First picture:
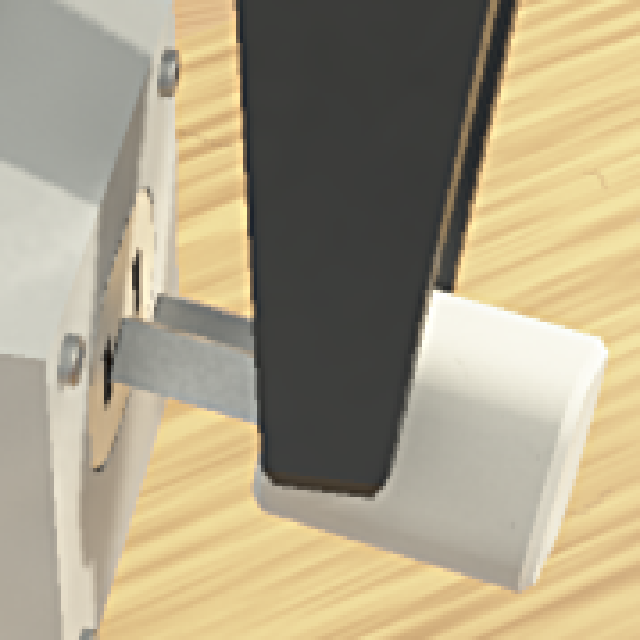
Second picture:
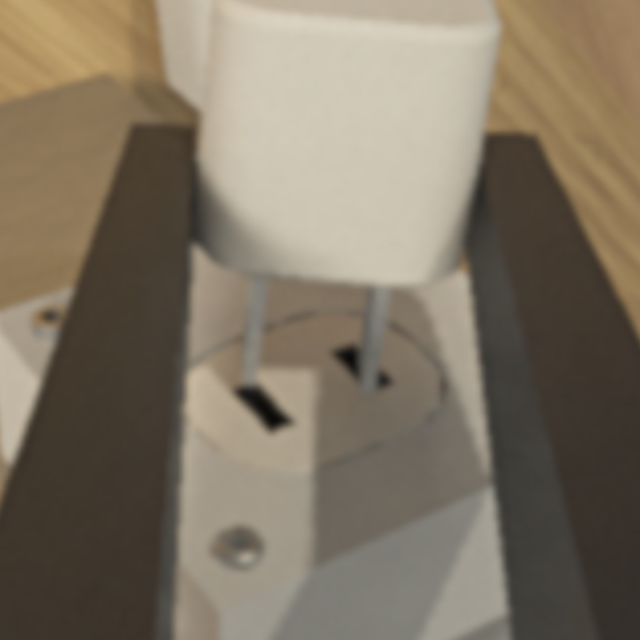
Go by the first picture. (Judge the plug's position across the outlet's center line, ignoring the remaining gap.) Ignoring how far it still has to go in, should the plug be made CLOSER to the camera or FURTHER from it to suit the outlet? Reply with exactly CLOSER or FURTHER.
CLOSER

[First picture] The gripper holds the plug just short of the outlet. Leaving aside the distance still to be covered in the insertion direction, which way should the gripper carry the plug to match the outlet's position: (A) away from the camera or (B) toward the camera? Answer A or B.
B

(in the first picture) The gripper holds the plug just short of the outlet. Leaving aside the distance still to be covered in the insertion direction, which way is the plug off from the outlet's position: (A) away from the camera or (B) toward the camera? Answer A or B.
A

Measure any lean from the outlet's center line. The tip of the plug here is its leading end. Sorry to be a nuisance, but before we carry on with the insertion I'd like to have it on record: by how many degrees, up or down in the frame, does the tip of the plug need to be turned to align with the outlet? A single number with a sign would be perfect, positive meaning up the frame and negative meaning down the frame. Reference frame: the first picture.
-8°

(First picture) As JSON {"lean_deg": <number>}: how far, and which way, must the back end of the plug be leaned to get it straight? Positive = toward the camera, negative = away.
{"lean_deg": -3}

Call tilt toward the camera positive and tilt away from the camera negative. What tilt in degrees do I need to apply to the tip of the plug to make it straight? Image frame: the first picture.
+3°
